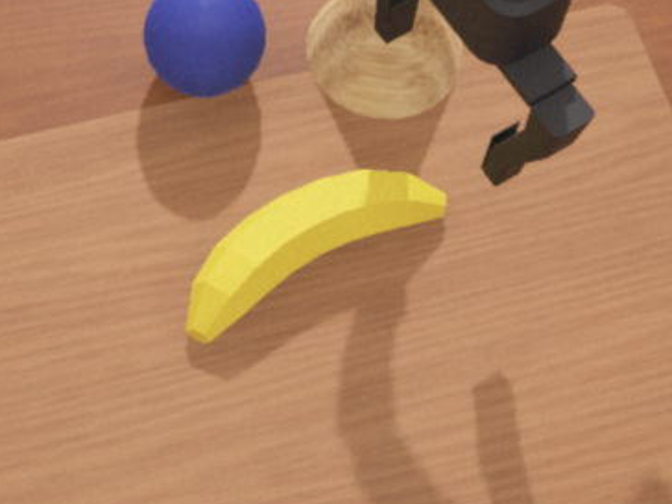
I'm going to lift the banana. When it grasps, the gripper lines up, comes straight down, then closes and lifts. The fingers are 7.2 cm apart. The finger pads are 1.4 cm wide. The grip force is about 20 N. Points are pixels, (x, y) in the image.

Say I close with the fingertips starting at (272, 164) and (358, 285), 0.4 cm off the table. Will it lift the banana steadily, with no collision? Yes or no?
Yes
